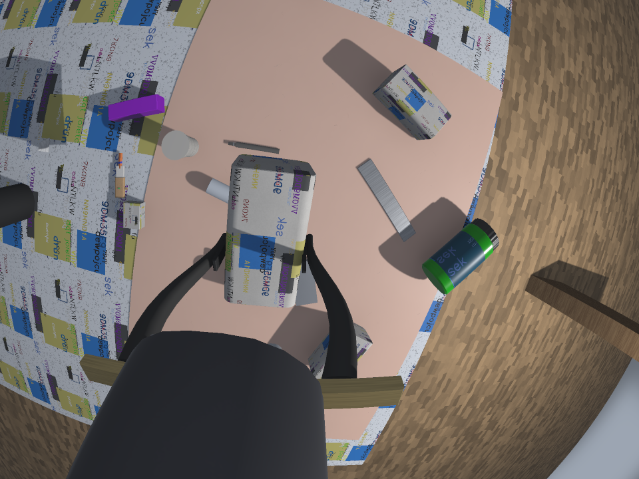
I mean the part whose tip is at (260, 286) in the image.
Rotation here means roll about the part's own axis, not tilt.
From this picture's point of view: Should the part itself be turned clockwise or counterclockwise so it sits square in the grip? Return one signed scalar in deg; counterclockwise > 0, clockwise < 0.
-6
